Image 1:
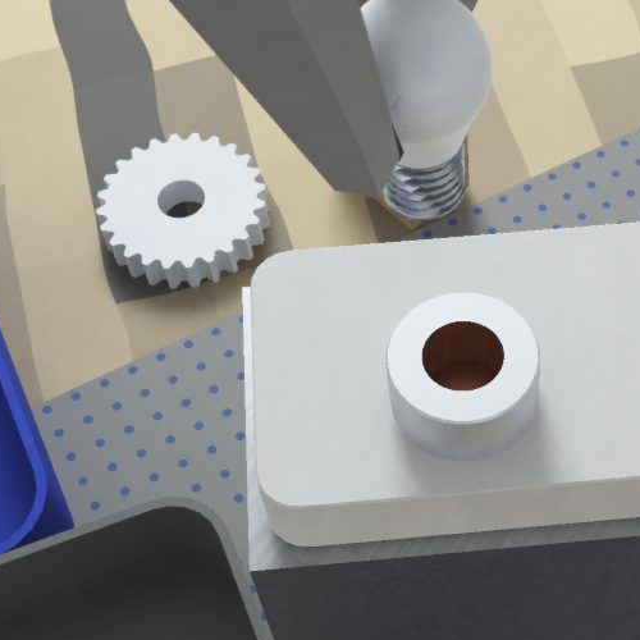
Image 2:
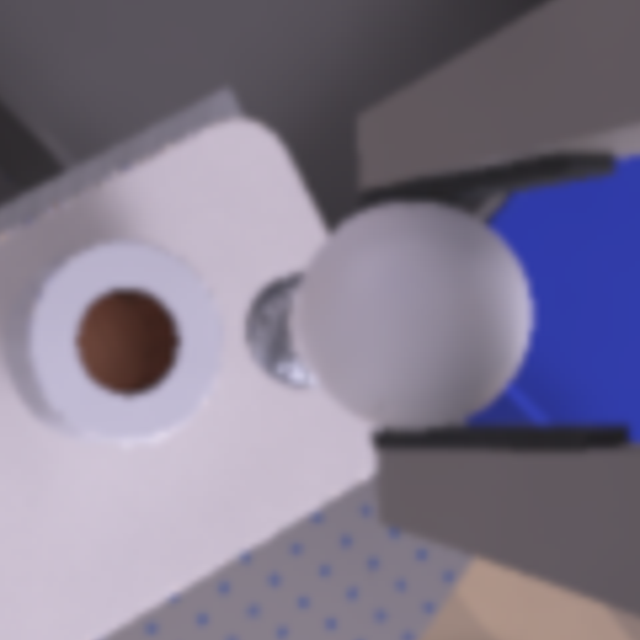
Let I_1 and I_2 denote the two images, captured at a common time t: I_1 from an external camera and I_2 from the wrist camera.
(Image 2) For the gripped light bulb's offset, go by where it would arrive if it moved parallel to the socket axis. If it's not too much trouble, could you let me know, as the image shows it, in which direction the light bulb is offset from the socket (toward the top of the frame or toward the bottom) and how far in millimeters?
Toward the bottom of the frame, 1.3 mm
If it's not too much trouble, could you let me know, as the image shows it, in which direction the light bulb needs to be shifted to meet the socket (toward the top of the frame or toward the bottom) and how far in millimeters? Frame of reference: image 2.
Toward the top of the frame, 1.3 mm
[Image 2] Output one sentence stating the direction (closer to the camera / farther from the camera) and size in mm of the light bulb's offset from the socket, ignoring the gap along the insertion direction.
The light bulb is 5.1 mm farther from the camera.
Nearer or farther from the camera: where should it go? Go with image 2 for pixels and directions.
nearer
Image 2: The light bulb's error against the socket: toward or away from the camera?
Away
